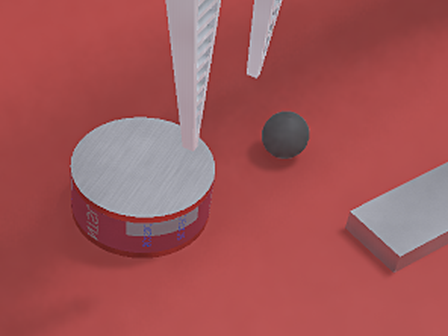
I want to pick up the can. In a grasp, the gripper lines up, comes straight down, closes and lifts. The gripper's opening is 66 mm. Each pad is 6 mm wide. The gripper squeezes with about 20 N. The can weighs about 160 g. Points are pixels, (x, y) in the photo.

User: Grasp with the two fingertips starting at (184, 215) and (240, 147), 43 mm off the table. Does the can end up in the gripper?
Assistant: No.
